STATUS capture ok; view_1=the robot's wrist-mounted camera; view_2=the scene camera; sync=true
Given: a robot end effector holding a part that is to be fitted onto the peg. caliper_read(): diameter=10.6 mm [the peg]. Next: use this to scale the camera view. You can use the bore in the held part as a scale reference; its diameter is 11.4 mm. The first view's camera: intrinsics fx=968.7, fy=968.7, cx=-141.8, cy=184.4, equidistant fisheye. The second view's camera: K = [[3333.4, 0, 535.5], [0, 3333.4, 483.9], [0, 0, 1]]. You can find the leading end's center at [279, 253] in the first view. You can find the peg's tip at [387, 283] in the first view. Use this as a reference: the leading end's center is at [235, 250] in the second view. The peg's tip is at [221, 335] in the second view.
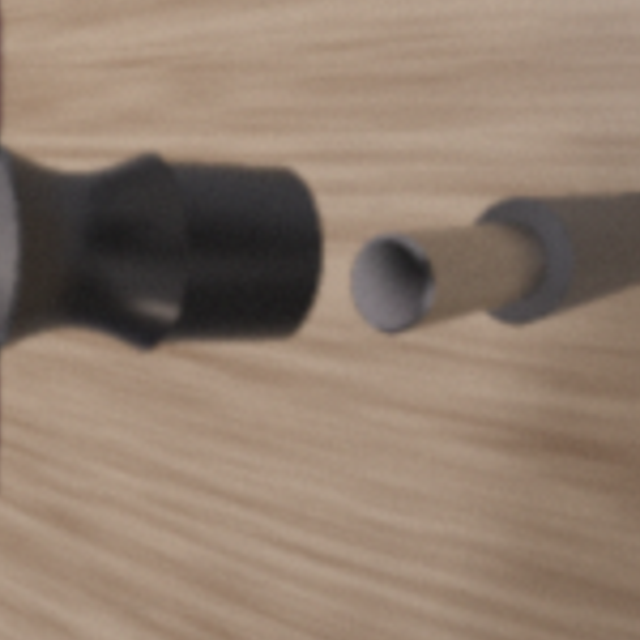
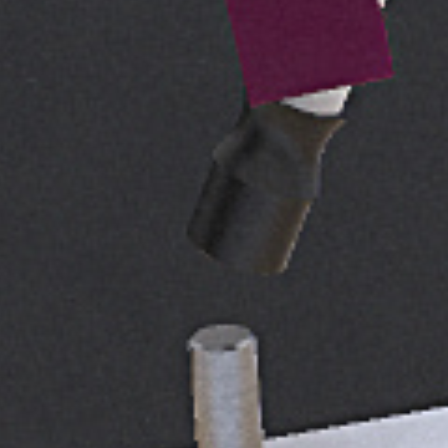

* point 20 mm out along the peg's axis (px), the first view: [280, 301]

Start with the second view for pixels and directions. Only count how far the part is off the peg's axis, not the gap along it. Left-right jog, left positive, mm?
3 mm

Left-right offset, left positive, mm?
-3 mm
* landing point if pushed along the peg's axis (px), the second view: [242, 343]
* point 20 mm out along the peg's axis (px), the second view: [212, 216]
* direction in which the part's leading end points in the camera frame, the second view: [-0.38, 0.84, 0.38]

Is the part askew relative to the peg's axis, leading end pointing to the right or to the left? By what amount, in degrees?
left, 24°

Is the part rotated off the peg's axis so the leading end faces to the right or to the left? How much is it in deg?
left, 24°
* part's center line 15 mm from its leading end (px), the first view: [133, 251]
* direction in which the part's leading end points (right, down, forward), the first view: [0.99, 0.04, 0.10]
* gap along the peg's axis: 16 mm
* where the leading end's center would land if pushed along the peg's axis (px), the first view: [362, 245]

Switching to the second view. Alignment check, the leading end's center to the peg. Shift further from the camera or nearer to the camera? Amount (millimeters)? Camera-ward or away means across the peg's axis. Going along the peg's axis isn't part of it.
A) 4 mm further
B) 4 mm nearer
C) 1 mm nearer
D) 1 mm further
A

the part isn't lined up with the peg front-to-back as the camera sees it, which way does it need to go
back, away from the camera

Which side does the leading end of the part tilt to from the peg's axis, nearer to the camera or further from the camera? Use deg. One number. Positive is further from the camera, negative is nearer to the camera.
3

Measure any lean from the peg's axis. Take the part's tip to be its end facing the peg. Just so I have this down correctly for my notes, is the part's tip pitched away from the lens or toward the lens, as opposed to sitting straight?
Away
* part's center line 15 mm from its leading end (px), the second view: [268, 165]

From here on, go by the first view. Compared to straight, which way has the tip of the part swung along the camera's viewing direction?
Toward the camera

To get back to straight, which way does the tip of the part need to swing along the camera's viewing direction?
Away from the camera

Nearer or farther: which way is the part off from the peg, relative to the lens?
Farther

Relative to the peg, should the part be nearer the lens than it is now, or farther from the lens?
Nearer
